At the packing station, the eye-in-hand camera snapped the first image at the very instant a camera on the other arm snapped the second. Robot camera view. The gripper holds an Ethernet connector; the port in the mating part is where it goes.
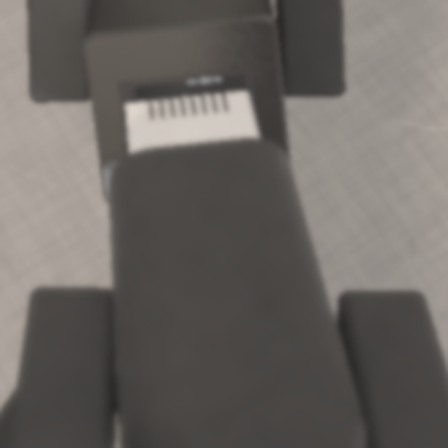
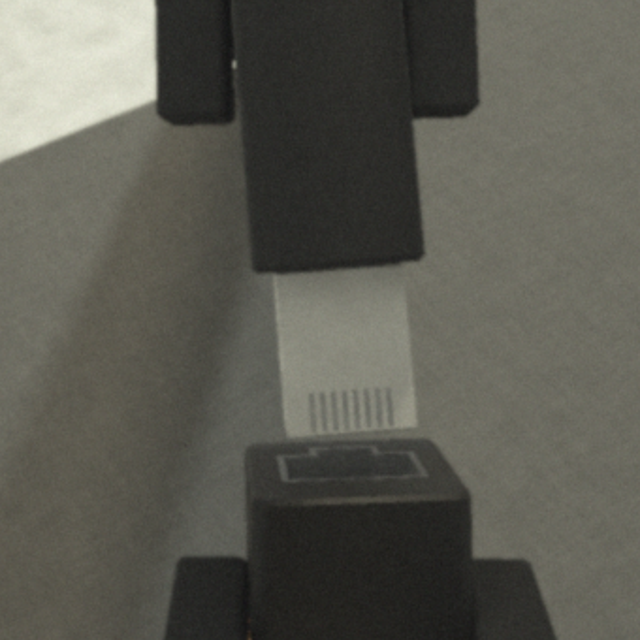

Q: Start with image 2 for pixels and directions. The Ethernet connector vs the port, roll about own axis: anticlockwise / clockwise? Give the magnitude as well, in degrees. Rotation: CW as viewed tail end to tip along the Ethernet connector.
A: 1 degree clockwise
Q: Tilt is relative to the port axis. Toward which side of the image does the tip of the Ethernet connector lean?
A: Right
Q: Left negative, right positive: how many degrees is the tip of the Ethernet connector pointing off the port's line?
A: 4°
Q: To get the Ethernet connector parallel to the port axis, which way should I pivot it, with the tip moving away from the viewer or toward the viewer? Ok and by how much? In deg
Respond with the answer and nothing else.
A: 7 degrees away
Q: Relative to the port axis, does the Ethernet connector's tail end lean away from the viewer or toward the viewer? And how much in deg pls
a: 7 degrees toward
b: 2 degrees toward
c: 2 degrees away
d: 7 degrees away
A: d
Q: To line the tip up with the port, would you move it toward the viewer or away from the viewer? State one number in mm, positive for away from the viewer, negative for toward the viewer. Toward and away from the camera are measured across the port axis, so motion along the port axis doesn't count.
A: 0
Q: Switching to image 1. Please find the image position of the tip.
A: (189, 127)
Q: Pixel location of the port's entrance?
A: (189, 114)
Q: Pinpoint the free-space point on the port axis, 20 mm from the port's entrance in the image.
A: (191, 199)
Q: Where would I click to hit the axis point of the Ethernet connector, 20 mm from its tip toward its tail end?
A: (208, 243)
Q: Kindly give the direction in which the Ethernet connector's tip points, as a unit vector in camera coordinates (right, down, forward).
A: [-0.03, -0.31, 0.95]
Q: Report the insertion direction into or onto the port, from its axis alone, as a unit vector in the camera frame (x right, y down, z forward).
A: [0.04, -0.19, 0.98]
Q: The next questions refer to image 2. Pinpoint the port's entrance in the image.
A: (350, 466)
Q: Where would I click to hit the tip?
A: (349, 430)
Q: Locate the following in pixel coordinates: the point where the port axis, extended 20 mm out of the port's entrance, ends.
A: (346, 251)
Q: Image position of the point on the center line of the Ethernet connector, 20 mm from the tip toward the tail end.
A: (331, 214)
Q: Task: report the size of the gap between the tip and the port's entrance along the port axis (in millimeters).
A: 3
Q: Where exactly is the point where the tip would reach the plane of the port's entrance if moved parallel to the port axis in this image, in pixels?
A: (350, 466)
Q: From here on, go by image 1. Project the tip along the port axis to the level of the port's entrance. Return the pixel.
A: (189, 114)
